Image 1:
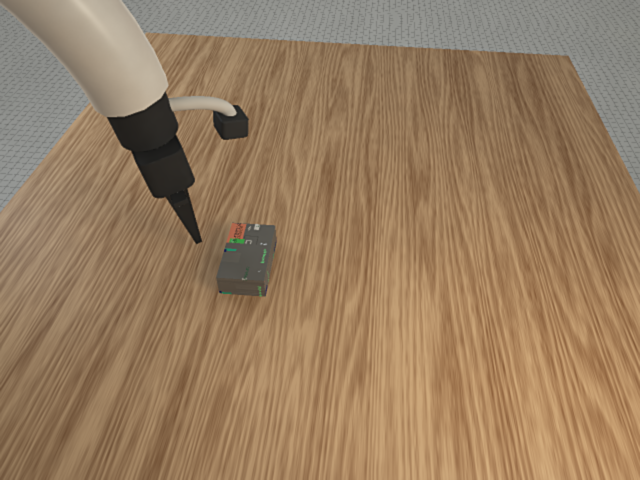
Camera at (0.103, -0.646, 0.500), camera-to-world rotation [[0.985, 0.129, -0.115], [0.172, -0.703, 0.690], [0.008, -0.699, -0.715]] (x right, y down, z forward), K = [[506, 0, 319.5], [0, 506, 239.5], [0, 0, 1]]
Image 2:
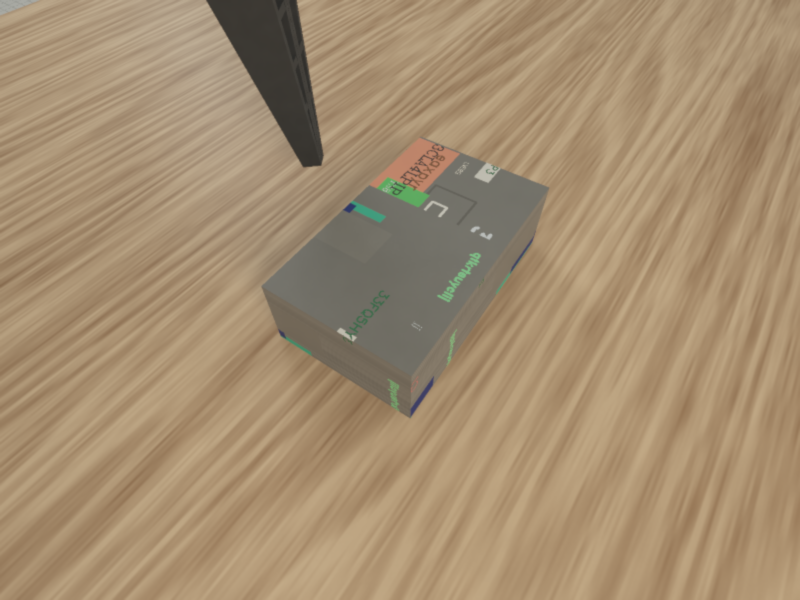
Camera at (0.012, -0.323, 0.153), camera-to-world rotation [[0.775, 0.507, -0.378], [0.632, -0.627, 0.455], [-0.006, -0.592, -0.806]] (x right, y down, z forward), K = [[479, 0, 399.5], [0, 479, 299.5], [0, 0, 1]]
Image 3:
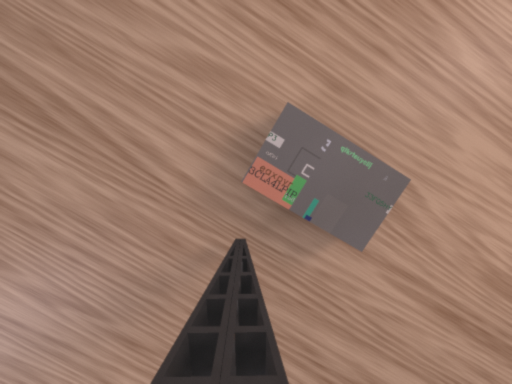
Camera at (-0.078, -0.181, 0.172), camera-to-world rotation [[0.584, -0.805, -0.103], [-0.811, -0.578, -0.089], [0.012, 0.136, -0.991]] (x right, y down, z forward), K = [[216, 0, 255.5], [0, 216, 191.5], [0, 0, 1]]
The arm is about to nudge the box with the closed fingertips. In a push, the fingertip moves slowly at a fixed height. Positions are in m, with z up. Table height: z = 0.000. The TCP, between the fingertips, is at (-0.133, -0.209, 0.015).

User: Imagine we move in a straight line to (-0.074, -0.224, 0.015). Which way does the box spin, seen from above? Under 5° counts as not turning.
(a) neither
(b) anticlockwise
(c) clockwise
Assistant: a

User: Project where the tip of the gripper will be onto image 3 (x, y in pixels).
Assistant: (303, 192)

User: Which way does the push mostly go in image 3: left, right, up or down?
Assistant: right

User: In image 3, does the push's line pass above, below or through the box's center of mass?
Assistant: Through it
